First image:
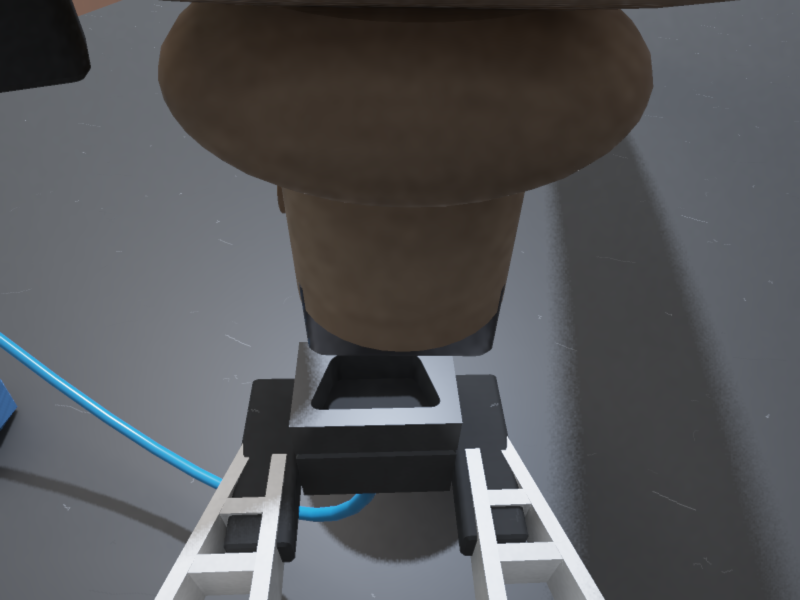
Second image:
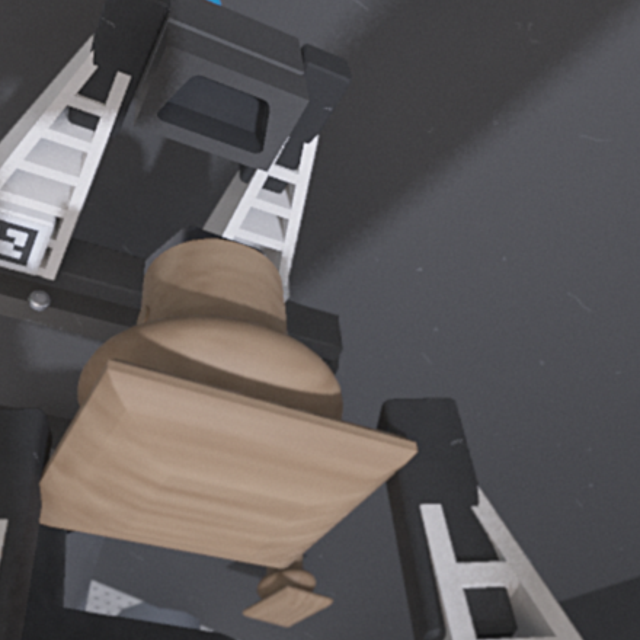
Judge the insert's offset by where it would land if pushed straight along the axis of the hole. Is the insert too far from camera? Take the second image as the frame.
Yes
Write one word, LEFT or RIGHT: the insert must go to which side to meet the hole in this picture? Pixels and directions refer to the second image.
RIGHT
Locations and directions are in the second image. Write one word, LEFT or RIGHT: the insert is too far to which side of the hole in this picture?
LEFT
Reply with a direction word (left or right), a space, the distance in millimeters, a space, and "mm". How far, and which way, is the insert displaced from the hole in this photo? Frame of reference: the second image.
left 2 mm
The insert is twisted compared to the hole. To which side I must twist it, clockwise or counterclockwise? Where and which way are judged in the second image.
Counterclockwise
